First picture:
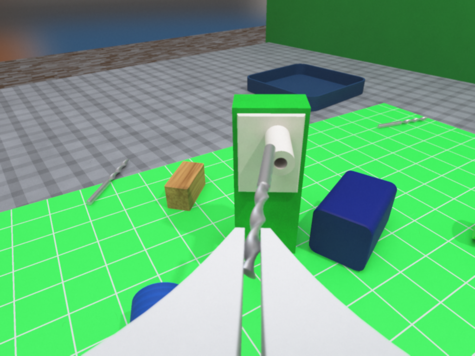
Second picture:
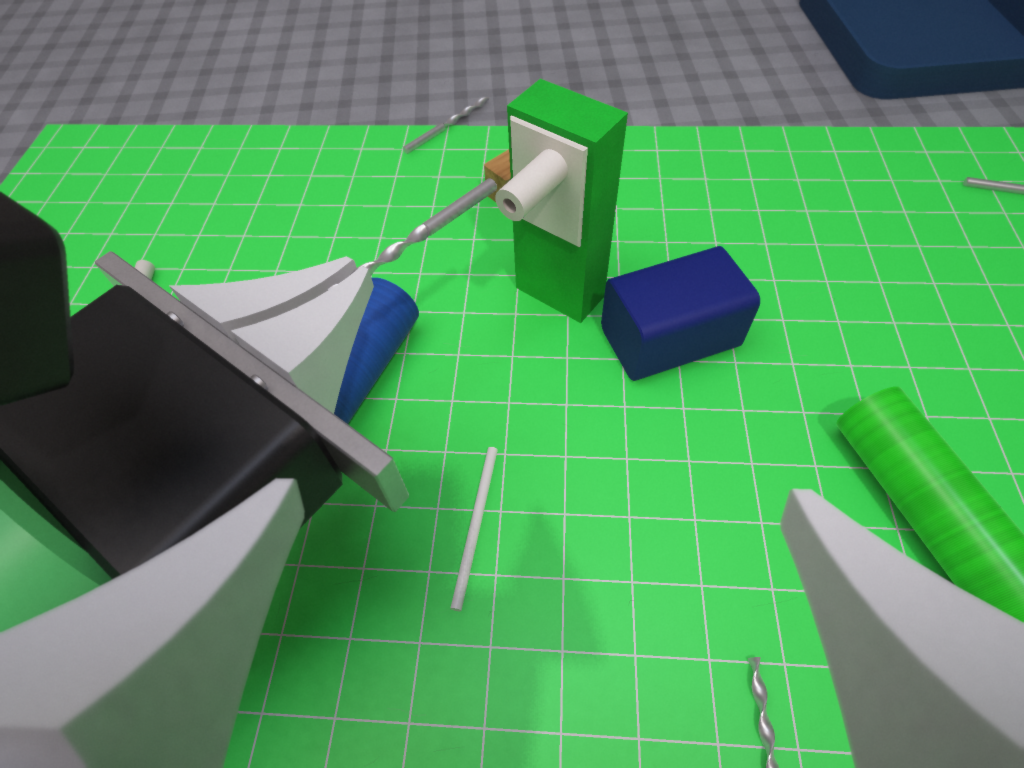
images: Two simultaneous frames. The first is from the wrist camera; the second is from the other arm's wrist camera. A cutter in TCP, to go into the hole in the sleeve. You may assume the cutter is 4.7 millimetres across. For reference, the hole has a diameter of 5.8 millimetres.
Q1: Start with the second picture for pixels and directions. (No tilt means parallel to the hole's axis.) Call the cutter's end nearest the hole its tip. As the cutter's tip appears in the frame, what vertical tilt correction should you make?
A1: Tip tilted up
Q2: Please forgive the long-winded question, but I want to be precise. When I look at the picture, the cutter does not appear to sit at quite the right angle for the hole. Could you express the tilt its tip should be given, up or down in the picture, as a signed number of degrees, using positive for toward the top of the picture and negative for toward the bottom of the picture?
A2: +6°
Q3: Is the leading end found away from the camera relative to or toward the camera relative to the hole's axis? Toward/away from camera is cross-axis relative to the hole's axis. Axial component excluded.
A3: Toward
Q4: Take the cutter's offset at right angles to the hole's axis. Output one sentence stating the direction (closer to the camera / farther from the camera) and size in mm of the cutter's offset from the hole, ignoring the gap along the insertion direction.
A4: The cutter is 3.7 mm closer to the camera.
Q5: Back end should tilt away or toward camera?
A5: toward
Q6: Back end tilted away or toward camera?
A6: away
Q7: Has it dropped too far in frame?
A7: No
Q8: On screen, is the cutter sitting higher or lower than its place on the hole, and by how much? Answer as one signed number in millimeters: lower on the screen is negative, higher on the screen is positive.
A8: +9.1 mm
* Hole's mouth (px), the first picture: (280, 163)
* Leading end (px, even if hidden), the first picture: (270, 148)
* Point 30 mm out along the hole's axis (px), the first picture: (285, 205)
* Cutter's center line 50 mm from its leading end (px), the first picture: (256, 226)
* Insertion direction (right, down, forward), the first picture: [0.04, -0.53, 0.85]
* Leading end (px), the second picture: (492, 184)
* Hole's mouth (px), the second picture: (509, 205)
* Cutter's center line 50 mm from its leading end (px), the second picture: (377, 263)
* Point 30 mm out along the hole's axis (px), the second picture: (453, 256)
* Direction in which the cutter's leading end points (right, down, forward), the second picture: [0.69, -0.61, 0.39]
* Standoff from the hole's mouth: 2.3 mm
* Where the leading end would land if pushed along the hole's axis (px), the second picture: (496, 180)
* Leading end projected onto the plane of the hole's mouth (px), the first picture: (269, 145)
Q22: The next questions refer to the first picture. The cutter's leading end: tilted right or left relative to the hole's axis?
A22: Right
